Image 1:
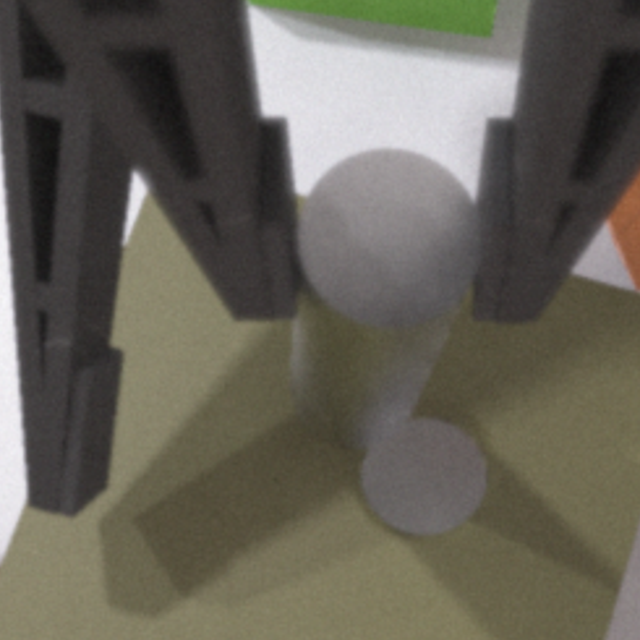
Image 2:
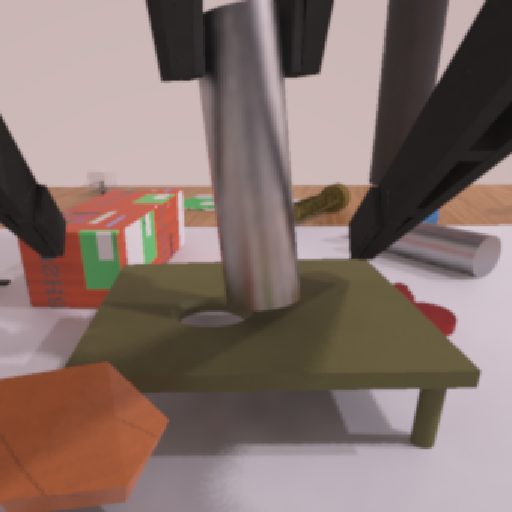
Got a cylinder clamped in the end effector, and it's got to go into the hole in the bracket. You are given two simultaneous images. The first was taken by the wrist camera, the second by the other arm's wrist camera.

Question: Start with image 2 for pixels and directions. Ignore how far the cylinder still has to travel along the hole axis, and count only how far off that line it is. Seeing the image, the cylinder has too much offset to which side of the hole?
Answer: The right
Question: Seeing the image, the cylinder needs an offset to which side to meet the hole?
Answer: The left
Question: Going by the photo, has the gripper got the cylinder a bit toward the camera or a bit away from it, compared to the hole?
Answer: A bit toward the camera, 6.3 mm.
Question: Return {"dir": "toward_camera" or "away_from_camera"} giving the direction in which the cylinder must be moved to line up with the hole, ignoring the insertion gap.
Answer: {"dir": "away_from_camera"}
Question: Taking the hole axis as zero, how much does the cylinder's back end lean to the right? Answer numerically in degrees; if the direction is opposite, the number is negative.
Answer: -7
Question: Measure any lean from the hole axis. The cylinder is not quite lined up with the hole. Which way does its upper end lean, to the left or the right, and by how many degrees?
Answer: To the left, 7°
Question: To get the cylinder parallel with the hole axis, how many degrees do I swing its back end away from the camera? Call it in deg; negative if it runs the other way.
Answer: -6
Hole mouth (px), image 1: [424, 469]
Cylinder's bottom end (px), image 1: [353, 386]
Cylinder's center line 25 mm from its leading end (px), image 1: [366, 335]
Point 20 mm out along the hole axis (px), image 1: [430, 419]
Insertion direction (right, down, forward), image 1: [0.02, 0.21, 0.98]
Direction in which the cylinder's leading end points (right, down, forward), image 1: [-0.06, 0.08, 1.00]
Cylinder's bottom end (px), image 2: [263, 300]
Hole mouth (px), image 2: [211, 310]
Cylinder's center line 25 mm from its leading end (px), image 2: [252, 190]
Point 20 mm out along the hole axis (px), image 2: [209, 232]
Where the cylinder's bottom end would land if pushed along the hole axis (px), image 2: [262, 319]
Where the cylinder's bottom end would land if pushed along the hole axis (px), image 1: [354, 399]
